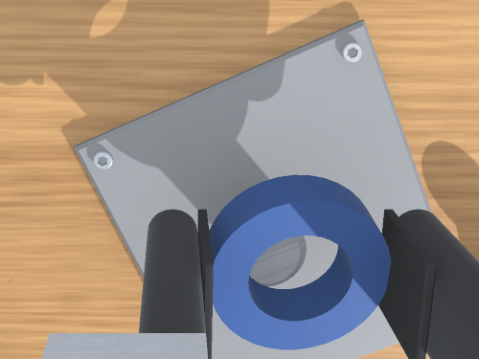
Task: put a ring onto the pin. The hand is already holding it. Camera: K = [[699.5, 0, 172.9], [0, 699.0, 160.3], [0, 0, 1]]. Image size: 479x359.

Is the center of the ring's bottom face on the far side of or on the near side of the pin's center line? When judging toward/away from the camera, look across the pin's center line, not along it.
Near side
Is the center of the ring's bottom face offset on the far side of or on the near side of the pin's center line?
Near side
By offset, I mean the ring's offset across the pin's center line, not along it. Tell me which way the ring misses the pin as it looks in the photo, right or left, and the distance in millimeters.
Right, 5 millimeters
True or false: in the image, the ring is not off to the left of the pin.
True
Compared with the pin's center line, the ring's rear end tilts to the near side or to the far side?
Far side
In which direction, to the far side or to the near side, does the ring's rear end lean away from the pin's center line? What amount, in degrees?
Far side, 7°
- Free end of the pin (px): (267, 255)
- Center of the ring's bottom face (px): (289, 249)
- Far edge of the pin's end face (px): (276, 282)
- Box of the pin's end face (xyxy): [235, 226, 299, 283]
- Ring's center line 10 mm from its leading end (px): (299, 275)
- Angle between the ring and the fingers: 10°
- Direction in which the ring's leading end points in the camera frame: [-0.06, -0.46, 0.89]
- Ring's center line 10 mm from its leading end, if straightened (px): (297, 271)
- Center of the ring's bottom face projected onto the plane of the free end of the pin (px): (287, 244)
